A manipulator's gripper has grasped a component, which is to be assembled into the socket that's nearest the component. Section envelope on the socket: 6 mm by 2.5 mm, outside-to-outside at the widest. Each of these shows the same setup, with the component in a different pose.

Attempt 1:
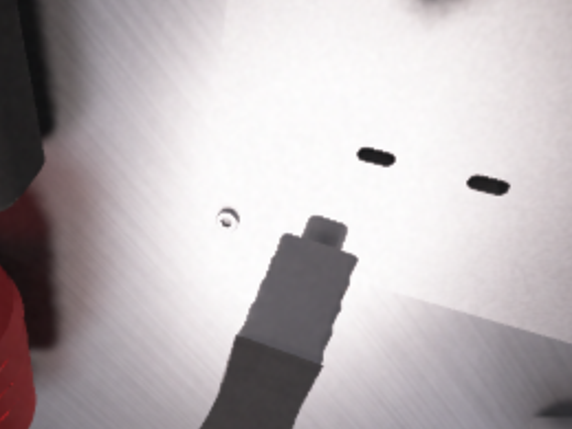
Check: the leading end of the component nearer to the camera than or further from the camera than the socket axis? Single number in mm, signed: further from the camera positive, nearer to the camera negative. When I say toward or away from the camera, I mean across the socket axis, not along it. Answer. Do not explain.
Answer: -4.1

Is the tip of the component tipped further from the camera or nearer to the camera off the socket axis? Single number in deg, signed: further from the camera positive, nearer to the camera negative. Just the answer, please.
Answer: -1

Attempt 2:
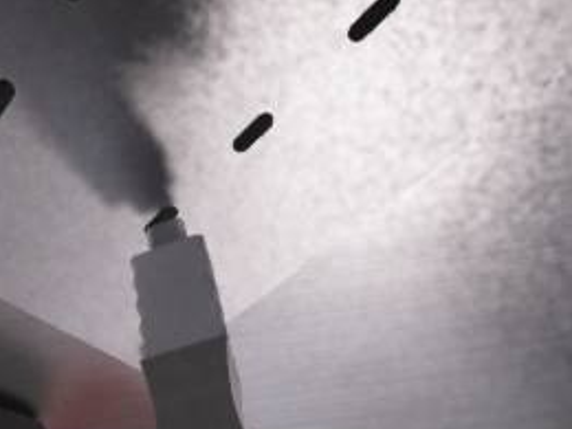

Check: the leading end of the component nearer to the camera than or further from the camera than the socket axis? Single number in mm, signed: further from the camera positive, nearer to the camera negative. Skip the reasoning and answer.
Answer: -1.0

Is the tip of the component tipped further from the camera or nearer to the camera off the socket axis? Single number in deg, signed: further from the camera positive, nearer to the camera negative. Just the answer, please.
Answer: 2
